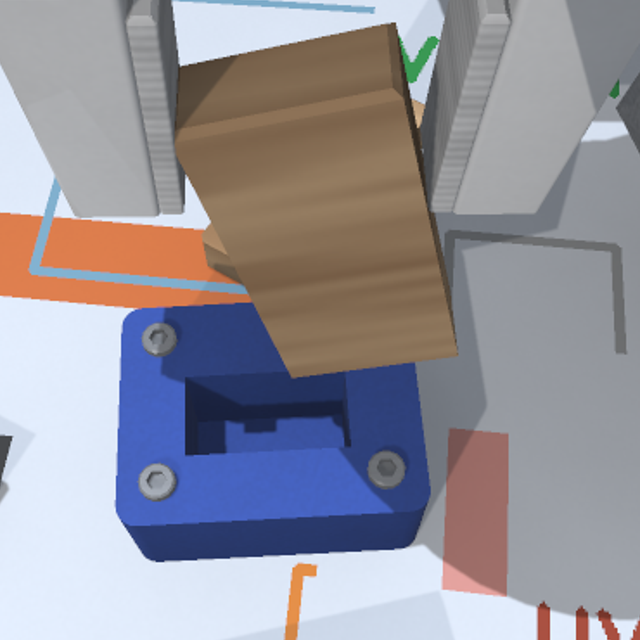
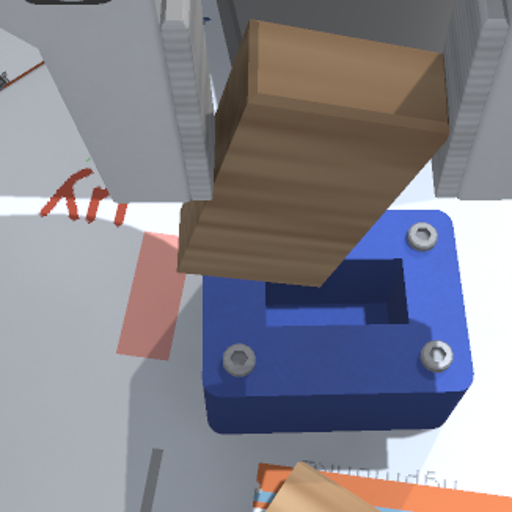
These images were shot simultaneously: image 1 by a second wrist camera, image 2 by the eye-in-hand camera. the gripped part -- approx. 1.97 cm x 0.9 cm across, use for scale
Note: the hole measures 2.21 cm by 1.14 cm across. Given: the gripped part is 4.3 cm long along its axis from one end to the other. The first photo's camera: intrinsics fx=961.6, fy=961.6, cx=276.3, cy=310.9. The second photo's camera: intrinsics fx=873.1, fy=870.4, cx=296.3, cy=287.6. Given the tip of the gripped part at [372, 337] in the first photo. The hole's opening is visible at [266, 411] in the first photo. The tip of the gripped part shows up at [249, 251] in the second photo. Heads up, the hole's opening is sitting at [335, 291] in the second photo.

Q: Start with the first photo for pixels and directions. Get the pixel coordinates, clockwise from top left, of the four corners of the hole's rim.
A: [184, 377], [344, 368], [351, 446], [184, 455]

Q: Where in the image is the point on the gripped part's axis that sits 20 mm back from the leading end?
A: [338, 240]

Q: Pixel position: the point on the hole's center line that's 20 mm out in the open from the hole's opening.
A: [258, 346]

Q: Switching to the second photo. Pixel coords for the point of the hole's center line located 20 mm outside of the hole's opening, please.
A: [349, 228]

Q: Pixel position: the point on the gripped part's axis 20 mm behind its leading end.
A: [287, 186]

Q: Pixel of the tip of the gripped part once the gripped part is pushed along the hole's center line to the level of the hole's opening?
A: [248, 303]

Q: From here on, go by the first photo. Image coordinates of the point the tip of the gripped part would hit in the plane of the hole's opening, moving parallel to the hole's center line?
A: [366, 393]

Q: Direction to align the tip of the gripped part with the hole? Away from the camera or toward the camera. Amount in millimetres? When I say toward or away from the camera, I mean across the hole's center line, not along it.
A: 2.6 mm toward

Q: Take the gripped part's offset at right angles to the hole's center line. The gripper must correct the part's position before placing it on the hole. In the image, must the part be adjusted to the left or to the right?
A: To the left

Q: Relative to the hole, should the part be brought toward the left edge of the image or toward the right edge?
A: It should be brought toward the left edge.

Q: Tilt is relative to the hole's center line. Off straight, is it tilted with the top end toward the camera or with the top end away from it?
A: Top away

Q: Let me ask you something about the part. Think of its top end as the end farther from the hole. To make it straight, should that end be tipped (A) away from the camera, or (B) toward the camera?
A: B

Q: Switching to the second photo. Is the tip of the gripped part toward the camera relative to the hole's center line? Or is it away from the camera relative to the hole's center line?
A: toward
